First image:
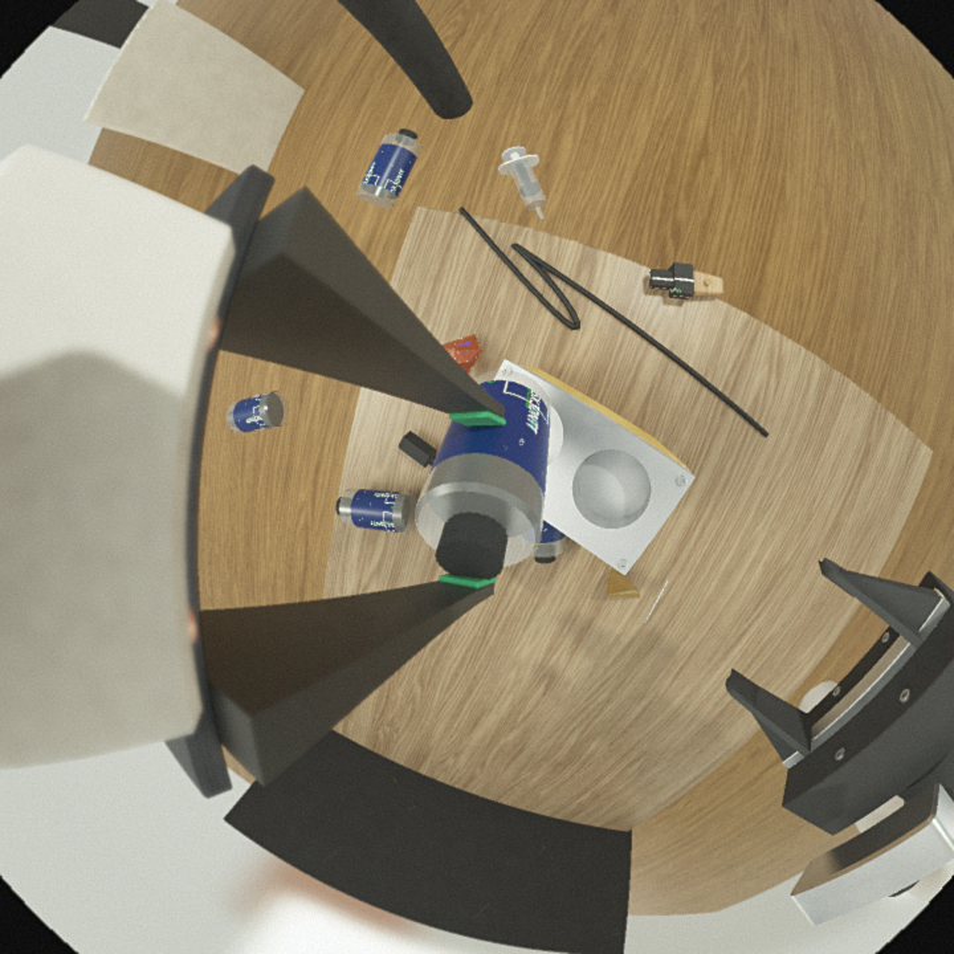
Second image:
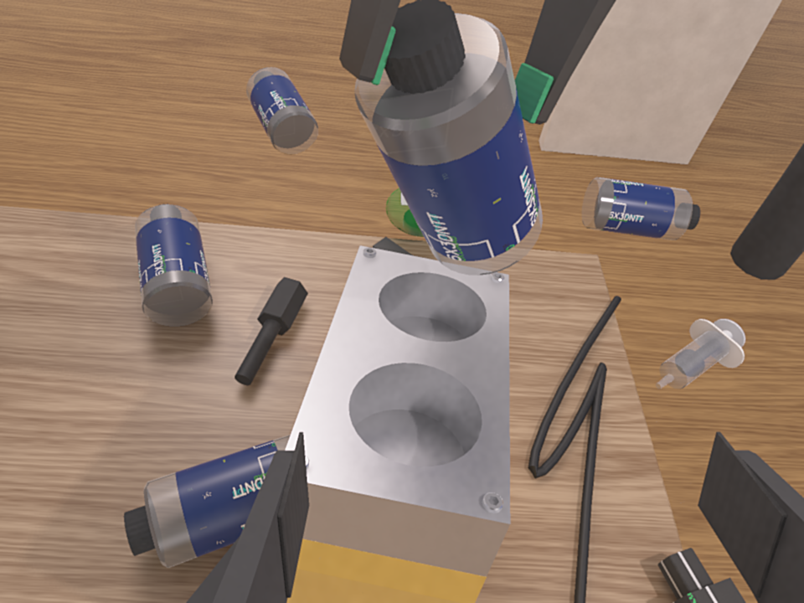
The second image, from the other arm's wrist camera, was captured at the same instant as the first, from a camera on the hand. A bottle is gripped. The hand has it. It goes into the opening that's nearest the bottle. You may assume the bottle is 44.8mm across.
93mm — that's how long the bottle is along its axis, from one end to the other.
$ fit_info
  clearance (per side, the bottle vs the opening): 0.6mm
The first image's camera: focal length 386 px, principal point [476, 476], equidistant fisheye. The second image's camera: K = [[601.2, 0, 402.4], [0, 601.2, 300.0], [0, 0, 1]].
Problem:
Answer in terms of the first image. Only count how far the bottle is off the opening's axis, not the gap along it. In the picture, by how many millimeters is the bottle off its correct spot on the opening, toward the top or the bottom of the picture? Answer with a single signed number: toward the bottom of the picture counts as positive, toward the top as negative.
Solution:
-14.5 mm
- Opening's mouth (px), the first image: [525, 434]
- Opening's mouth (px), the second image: [432, 304]
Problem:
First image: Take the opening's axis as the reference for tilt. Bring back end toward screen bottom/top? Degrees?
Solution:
Toward screen top, 33.1°
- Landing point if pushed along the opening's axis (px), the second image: [465, 302]
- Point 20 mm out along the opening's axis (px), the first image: [514, 435]
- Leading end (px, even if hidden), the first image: [506, 408]
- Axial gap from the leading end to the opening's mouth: 37.4 mm
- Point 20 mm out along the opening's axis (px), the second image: [441, 266]
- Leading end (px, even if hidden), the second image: [484, 228]
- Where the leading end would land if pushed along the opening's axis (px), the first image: [528, 409]
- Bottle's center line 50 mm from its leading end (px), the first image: [490, 474]
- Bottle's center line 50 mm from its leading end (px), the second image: [453, 140]
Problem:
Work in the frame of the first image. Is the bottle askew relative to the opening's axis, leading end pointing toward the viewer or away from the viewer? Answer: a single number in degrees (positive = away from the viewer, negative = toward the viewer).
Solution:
9.2
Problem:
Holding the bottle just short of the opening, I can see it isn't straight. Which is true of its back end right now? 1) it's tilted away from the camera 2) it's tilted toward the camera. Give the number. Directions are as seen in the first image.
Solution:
2
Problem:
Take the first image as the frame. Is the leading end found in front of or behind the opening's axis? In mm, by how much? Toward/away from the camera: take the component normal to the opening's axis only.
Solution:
In front, 2.7 mm
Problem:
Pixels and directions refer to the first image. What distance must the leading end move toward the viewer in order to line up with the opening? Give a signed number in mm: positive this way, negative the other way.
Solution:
-2.7
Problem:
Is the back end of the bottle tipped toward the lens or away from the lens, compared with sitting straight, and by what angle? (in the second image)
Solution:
Toward the lens, 28.0°
